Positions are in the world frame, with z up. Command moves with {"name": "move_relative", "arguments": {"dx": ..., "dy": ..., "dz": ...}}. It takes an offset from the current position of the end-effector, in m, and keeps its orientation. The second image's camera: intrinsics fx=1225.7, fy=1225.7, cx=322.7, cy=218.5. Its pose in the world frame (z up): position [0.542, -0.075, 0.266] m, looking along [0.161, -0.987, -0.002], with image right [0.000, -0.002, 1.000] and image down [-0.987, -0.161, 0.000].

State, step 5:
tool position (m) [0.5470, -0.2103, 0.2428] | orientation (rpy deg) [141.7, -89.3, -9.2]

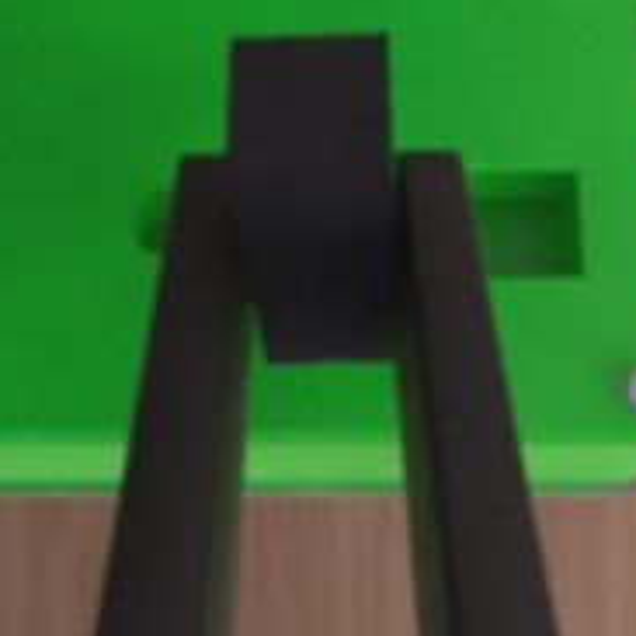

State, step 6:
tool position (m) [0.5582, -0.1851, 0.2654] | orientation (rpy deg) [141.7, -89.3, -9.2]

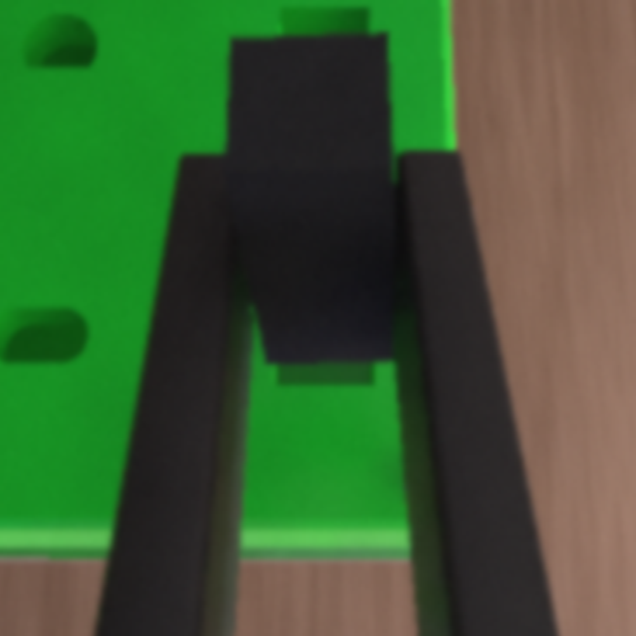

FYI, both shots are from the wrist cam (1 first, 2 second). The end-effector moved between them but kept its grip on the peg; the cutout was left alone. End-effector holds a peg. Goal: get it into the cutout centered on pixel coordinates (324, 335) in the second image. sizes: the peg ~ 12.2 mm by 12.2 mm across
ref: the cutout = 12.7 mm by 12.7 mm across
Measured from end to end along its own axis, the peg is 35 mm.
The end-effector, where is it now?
[0.5582, -0.1851, 0.2654]
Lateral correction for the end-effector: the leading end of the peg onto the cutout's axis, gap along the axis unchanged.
{"name": "move_relative", "arguments": {"dx": 0.0067, "dy": -0.0011, "dz": -0.0004}}
